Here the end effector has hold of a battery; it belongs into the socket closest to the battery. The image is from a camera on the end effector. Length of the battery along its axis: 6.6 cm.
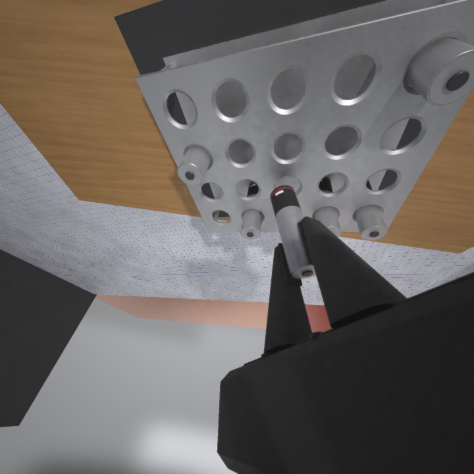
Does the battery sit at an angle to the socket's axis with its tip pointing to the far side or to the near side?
near side

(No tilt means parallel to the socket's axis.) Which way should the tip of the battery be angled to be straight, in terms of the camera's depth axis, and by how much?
Away from the camera, 3.3°
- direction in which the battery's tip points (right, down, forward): [-0.08, -0.81, 0.59]
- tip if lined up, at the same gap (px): (287,197)
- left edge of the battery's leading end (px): (270,196)
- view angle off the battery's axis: 45.0°
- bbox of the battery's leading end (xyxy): [270, 184, 294, 203]
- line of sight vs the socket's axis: 38.7°
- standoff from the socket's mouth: 11.0 mm
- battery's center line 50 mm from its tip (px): (299,250)
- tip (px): (282,194)
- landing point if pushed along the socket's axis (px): (282,185)

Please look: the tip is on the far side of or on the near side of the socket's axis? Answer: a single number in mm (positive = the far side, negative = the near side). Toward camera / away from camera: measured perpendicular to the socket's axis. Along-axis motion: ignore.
-2.8

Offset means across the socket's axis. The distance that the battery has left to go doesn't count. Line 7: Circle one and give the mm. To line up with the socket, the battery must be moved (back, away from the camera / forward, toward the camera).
Back, away from the camera, 2.8 mm
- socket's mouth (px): (287,187)
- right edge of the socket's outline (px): (300,187)
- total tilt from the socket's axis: 13.6°
